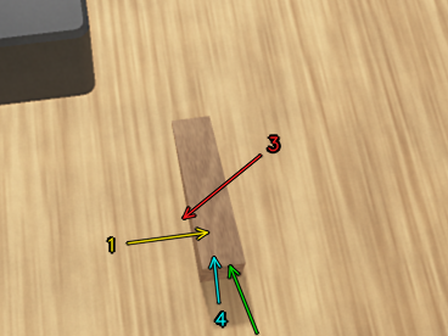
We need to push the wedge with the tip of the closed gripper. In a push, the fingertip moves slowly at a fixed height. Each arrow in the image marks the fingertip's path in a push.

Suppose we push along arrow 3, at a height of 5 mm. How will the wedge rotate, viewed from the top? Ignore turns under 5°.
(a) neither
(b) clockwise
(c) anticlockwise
c

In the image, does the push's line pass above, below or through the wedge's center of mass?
Above it

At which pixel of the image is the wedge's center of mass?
(209, 212)

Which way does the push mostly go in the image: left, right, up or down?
left

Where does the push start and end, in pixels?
From (260, 155) to (184, 217)
